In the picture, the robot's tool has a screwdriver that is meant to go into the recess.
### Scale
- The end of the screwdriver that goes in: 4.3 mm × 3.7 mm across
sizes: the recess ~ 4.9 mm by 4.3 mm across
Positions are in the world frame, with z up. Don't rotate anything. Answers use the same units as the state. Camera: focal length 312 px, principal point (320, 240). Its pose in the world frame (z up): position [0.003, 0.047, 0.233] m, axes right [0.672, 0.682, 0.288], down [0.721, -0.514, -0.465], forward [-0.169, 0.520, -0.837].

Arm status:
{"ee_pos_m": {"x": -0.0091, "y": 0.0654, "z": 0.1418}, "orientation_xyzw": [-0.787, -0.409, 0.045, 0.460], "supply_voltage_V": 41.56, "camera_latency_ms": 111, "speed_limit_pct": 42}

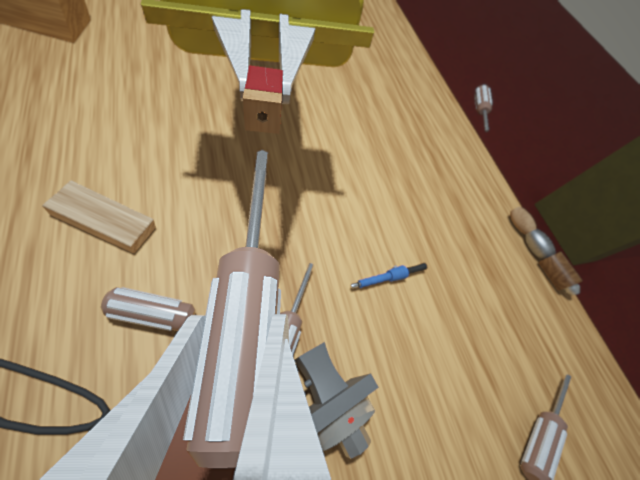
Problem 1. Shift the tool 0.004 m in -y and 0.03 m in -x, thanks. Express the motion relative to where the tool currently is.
{"x": -0.0300, "y": -0.0040, "z": 0.0000}
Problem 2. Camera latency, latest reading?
111 ms
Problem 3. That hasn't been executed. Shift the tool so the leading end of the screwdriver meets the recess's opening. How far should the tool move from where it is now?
{"x": -0.0194, "y": 0.0165, "z": -0.0044}
